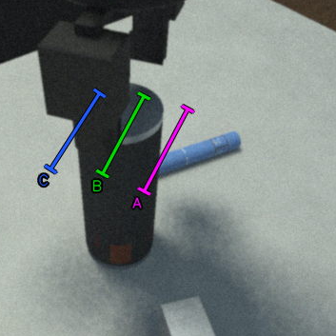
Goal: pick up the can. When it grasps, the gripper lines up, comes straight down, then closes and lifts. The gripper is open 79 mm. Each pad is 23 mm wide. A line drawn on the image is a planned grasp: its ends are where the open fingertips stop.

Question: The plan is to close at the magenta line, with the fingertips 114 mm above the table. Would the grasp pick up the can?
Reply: No
